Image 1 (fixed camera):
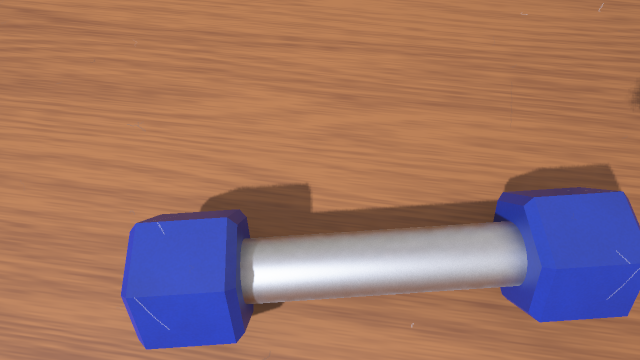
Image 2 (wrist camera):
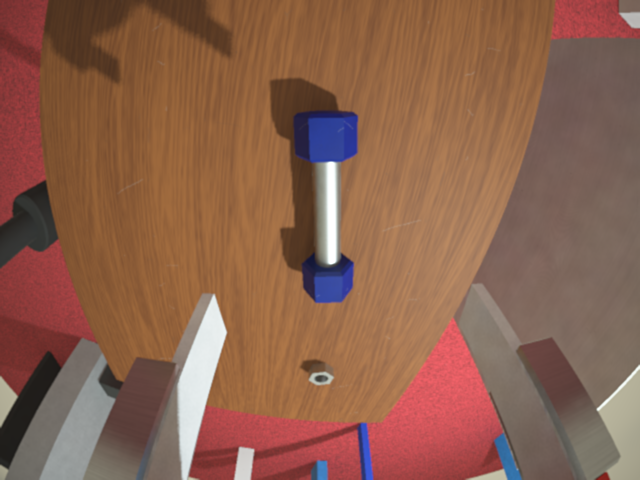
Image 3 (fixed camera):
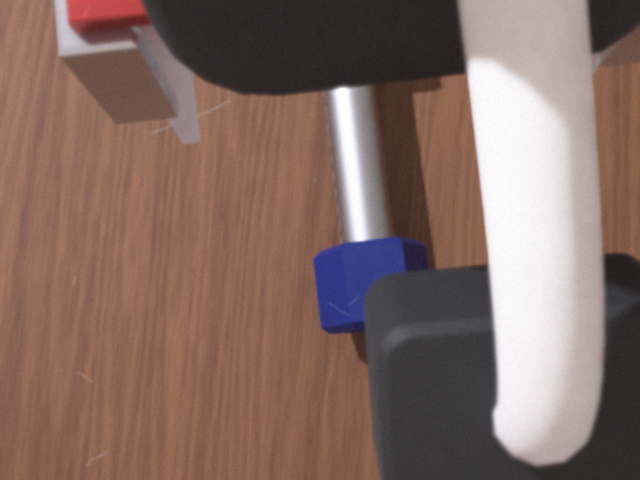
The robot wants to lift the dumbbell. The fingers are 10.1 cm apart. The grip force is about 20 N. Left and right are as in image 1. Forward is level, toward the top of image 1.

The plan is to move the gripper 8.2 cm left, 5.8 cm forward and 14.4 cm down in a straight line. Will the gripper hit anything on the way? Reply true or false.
true
